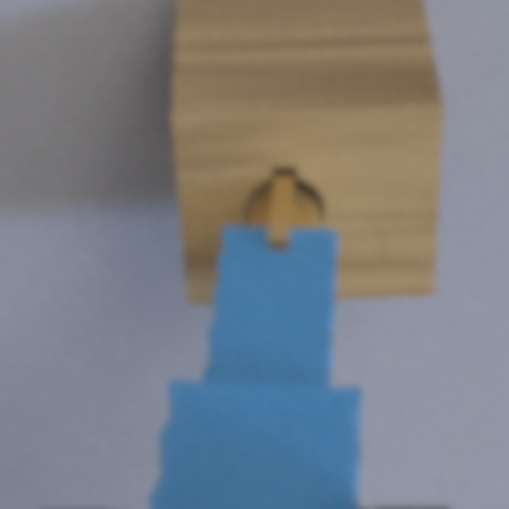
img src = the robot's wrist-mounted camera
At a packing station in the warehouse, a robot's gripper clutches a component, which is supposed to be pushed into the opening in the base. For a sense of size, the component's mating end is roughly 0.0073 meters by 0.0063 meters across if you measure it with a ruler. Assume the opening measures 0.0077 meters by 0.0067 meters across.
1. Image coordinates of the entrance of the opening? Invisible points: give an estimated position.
(284, 211)
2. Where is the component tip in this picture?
(283, 214)
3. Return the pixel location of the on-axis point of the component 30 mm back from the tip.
(263, 442)
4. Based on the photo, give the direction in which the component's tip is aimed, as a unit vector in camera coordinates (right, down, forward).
[0.08, -0.67, 0.74]
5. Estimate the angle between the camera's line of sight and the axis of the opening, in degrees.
35 deg
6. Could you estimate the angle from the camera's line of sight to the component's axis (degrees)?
34 deg
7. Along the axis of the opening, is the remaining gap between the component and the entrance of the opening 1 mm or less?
Yes
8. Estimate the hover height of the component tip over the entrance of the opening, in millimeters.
0.4 mm
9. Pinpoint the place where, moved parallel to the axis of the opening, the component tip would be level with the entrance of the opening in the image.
(283, 212)
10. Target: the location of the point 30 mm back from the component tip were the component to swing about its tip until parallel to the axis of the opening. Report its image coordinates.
(295, 447)
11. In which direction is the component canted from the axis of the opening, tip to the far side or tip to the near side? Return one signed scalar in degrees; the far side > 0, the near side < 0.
1
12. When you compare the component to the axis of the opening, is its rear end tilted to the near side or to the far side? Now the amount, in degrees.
Near side, 1 deg
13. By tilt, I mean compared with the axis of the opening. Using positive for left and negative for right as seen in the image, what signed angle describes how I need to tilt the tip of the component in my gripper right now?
4°
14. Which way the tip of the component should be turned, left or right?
It should be turned to the left.
